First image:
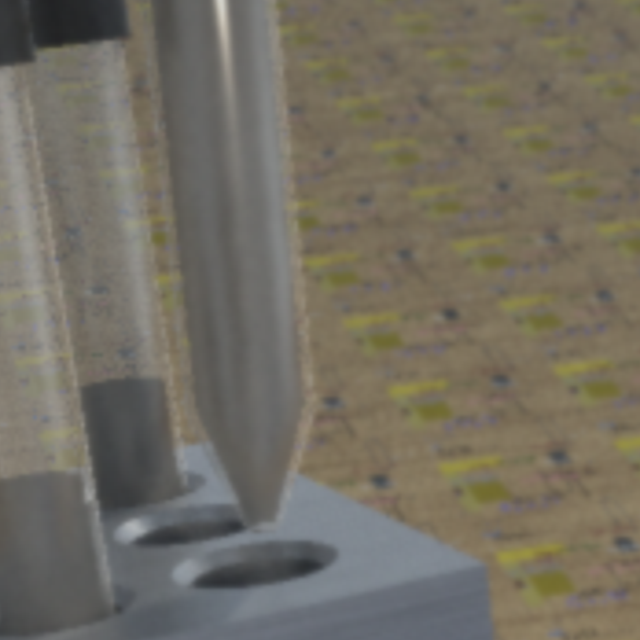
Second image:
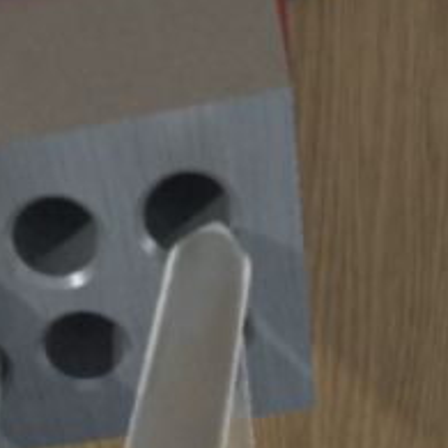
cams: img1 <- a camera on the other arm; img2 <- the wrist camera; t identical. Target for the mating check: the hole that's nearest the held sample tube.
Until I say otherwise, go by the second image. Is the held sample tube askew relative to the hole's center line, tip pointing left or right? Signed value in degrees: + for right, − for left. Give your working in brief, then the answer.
Tip at (215, 231)
30 mm back along its center line: (193, 353)
If it were straight, that would be at (227, 365)
The difference has a component of 33.4 px left
At about 7.89 px/mm, that's 33.4 / 7.89 = 4.2 mm
Its rear end leans asin(4.2 / 30) = 8° that way, so its tip points right
So: 8

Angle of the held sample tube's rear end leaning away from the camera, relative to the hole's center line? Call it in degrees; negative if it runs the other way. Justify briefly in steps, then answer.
If it were straight, the held sample tube would be seen about 32° from end-on
It's seen about 29° from end-on
Its rear end leans 32 - 29 = 3° toward the camera, so its tip points away from the camera
So: -3

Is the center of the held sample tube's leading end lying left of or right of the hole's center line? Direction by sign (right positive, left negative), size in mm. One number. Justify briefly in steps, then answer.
Tip at (215, 231), hole at (187, 219)
Gap along the axis ≈ 3.9 mm
Pushed straight in, it lands at (214, 215)
Its miss has a component of 26.9 px right
Scale that way ≈ 6.92 px/mm
Offset = 26.9 / 6.92 = 3.9 mm
So: 3.9
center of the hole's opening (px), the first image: (255, 564)
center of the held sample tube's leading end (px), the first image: (263, 530)
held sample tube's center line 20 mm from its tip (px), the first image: (239, 304)
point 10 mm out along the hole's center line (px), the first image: (240, 458)
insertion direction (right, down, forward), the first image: [0.11, 0.91, 0.40]
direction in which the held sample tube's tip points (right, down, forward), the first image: [0.09, 0.96, 0.25]
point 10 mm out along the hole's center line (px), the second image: (190, 260)
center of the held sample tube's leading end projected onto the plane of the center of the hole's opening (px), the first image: (269, 572)
